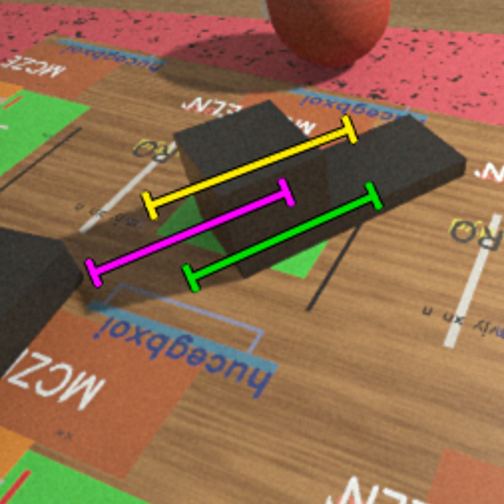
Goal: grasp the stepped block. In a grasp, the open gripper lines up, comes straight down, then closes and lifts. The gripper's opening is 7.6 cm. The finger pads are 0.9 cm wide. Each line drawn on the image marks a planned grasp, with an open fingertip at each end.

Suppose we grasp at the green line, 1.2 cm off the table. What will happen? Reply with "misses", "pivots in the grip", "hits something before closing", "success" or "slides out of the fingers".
success
